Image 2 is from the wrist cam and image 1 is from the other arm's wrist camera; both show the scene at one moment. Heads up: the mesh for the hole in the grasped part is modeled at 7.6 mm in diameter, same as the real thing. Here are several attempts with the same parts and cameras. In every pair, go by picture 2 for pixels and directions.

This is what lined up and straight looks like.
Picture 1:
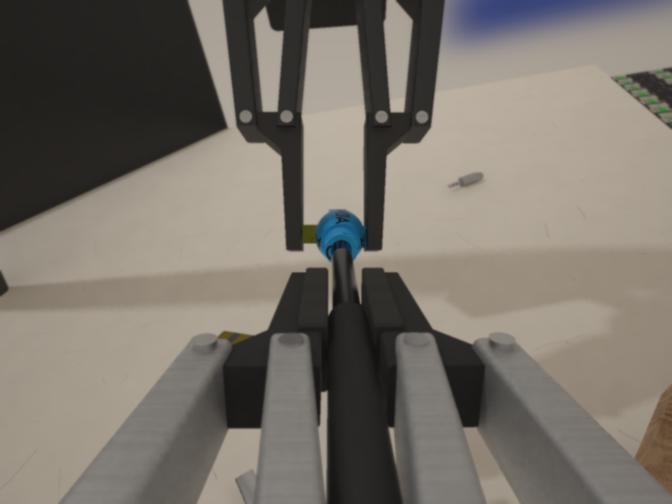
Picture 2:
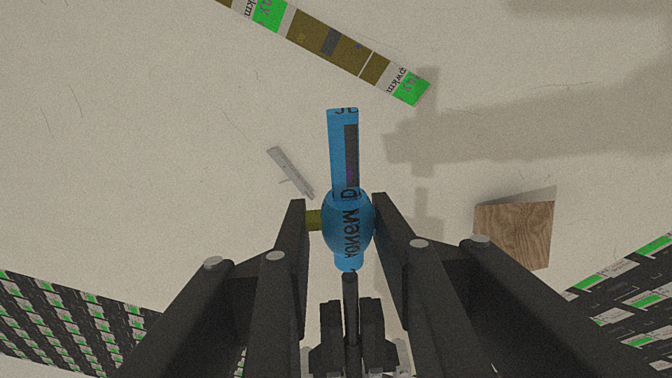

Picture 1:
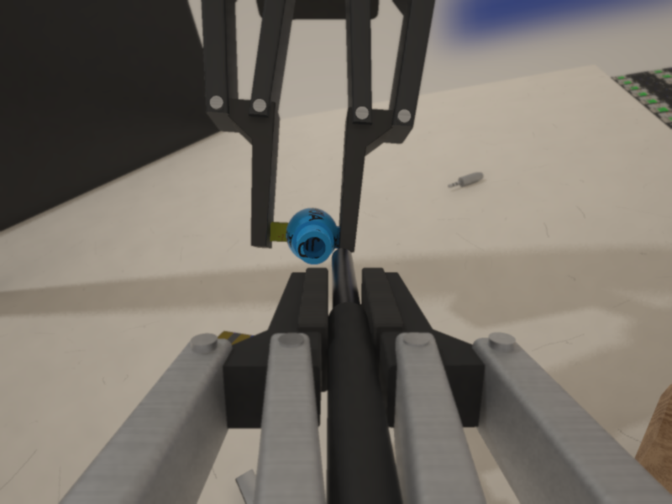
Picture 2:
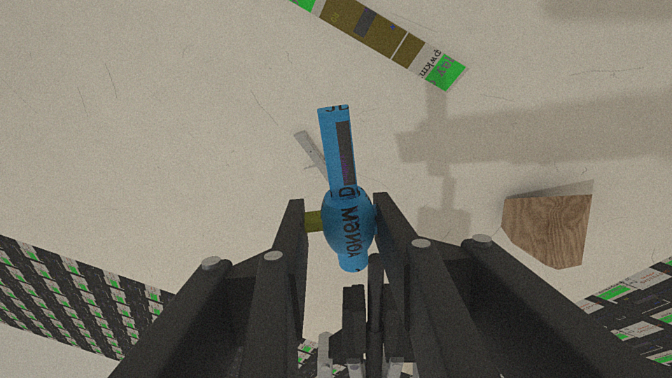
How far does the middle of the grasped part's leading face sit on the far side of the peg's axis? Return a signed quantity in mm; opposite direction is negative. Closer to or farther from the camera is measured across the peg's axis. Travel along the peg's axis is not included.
-3.5

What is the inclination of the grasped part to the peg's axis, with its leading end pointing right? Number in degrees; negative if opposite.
4

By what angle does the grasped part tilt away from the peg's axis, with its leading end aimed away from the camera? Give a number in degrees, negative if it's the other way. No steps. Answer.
-2
